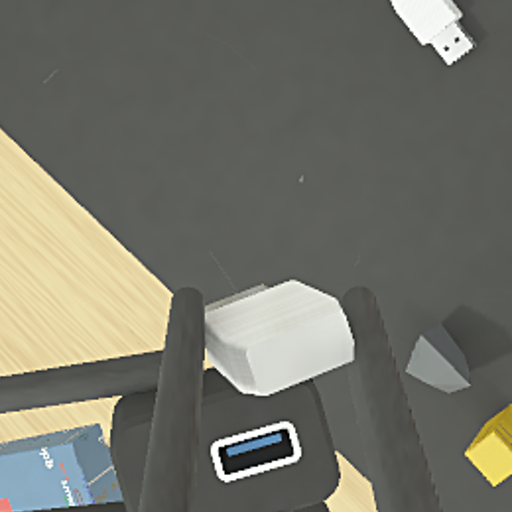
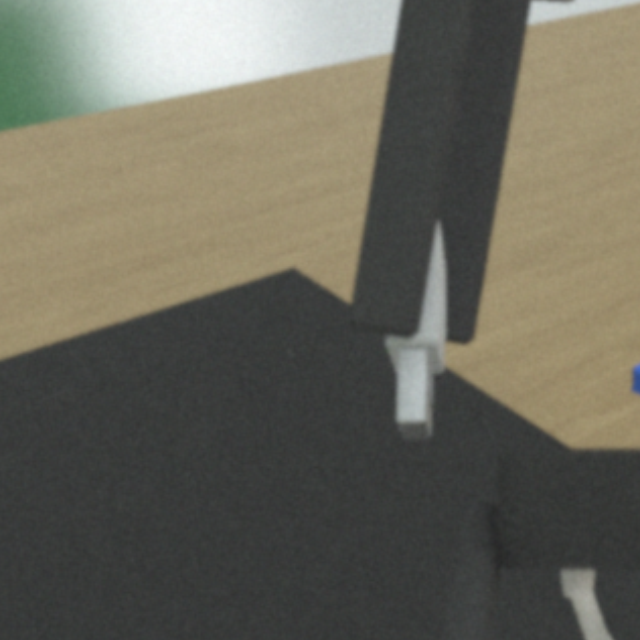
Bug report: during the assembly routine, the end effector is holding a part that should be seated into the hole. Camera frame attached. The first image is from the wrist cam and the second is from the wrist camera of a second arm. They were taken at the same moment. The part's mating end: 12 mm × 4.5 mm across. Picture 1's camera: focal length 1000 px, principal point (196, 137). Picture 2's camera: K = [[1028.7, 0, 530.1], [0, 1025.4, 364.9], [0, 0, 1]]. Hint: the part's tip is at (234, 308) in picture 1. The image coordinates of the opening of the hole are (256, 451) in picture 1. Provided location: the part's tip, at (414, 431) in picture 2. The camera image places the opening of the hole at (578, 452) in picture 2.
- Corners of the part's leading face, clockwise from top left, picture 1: (196, 309), (262, 283), (271, 308), (205, 334)
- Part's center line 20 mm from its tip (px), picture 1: (268, 331)
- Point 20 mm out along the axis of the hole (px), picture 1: (269, 501)
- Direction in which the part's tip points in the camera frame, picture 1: [-0.22, 0.00, 0.98]
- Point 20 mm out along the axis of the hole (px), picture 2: (578, 325)
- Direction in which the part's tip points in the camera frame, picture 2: [0.01, 0.96, -0.29]
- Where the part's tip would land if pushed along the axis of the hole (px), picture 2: (414, 451)
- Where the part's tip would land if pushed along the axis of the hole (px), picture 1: (232, 304)
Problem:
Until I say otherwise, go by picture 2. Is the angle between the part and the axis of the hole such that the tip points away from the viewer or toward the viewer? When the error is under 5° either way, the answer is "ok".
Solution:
Toward
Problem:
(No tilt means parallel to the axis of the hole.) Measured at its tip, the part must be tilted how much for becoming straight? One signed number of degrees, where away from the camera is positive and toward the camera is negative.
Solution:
+11°
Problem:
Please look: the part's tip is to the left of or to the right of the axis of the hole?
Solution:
Left
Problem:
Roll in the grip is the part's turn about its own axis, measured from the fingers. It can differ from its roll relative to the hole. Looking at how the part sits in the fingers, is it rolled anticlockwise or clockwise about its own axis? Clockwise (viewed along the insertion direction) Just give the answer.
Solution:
Anticlockwise
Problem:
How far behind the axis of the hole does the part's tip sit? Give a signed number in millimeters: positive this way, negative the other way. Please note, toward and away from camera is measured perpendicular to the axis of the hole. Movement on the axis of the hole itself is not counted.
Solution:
4.4
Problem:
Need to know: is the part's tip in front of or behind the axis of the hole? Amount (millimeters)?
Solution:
4.4 mm behind
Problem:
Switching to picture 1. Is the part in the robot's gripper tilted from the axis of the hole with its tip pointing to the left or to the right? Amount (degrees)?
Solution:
11° left
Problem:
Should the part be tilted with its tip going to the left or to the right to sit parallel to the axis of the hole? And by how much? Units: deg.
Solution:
11° right
